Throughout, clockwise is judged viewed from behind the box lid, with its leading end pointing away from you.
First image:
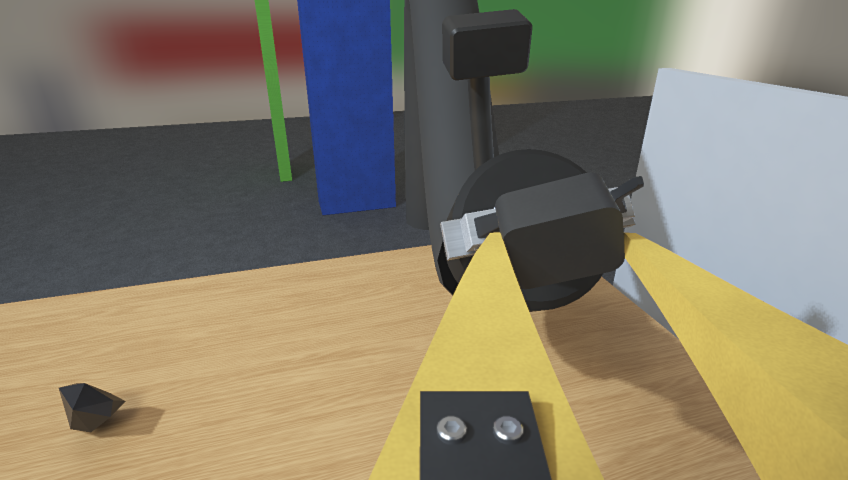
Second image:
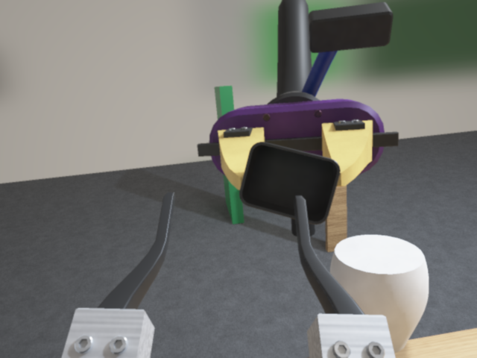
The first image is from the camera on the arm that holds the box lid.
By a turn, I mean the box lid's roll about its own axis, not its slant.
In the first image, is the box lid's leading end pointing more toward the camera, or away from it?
Away
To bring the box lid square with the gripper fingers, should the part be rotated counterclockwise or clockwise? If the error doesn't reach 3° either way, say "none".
Clockwise
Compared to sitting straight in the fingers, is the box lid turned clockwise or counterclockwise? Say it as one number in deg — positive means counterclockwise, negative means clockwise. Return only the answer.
17
